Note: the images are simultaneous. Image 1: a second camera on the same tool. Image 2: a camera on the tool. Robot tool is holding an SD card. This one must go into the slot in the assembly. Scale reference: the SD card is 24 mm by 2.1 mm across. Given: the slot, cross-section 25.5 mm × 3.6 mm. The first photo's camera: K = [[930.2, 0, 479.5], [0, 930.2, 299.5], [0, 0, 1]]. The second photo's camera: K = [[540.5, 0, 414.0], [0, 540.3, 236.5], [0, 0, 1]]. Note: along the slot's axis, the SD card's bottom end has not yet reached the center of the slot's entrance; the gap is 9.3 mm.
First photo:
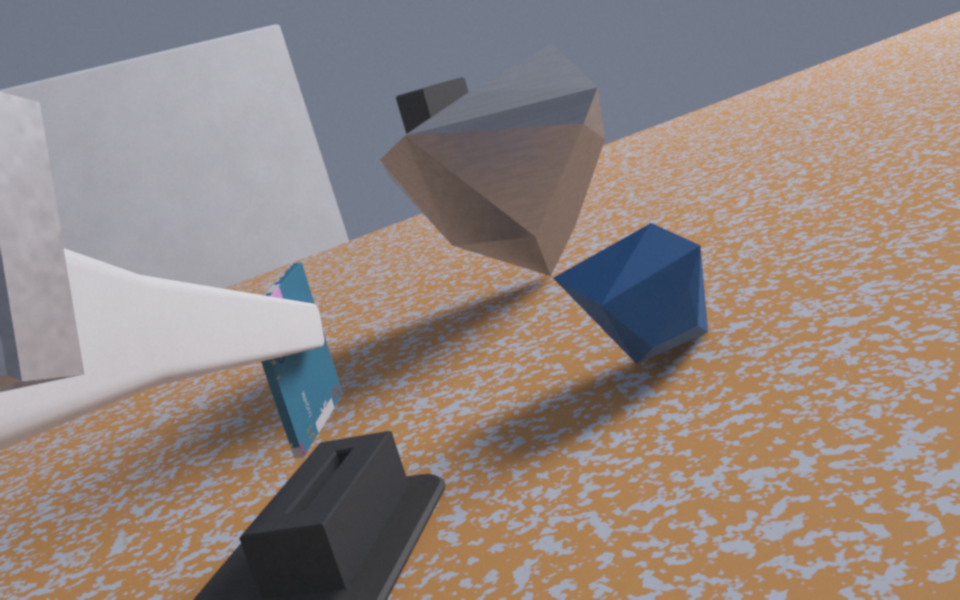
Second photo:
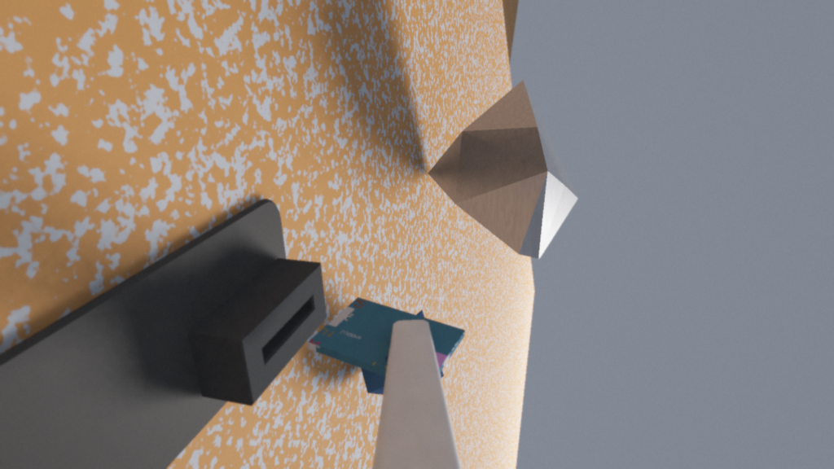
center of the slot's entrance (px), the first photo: (320, 478)
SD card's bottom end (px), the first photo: (319, 425)
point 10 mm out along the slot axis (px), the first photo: (305, 434)
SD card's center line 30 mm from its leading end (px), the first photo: (277, 296)
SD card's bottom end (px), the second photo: (334, 321)
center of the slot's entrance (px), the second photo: (290, 327)
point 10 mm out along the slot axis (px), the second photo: (326, 332)
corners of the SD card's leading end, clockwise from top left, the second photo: (307, 341), (357, 296), (357, 303), (307, 348)
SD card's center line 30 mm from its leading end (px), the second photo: (440, 356)
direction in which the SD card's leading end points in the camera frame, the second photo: [-0.91, -0.23, 0.36]
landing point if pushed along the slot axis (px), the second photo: (302, 316)
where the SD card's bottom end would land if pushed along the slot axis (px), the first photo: (333, 464)

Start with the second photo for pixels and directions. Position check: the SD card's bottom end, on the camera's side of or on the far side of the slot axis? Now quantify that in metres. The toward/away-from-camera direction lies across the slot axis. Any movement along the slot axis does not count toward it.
far side, 0.005 m

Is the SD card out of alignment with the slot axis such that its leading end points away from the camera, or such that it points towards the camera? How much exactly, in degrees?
away, 4 deg

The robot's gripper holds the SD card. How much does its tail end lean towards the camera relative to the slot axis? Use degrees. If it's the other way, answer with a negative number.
4

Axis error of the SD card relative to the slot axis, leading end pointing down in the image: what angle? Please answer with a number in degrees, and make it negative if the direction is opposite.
-9

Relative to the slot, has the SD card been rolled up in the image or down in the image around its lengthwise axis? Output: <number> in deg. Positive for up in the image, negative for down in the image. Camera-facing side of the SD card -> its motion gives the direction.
0
